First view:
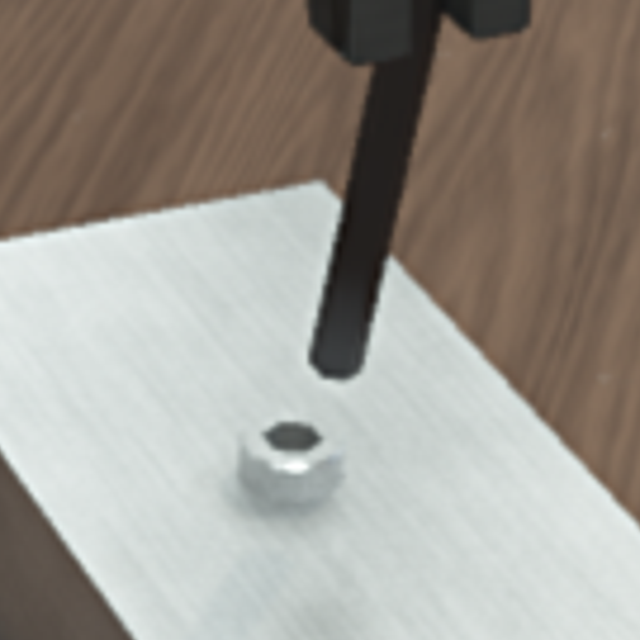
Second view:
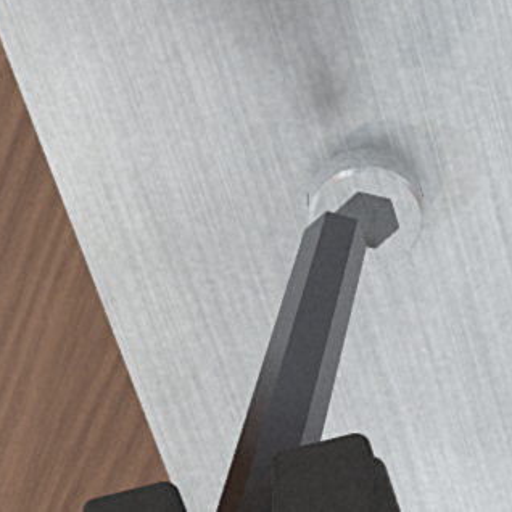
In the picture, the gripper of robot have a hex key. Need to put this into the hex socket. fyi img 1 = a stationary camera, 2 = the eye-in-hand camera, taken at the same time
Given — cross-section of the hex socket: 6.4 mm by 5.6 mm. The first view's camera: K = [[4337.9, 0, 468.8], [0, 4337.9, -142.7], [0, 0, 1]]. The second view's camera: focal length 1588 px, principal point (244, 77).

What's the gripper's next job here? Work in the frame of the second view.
Swing the hex key's rear end 8.8 degrees right, pivoting on its tip. Move the hex key 3 mm right and 4 mm to the far side. Then guide it straight in.
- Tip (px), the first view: (333, 369)
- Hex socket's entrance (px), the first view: (292, 437)
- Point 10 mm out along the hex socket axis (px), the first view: (296, 352)
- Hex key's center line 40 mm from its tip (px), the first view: (414, 11)
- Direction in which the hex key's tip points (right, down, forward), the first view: [-0.21, 0.90, 0.38]
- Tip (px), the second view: (336, 236)
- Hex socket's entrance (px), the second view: (366, 220)
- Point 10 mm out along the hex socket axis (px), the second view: (370, 275)
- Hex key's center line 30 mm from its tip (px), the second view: (278, 445)
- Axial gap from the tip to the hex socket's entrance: 10 mm
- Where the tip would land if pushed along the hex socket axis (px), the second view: (334, 182)
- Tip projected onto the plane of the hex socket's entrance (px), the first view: (329, 457)
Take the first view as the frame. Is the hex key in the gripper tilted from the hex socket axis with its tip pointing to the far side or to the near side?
Near side
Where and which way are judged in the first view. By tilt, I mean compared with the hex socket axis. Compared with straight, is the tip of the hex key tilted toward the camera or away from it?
The tip is tilted 1.9° toward the camera.
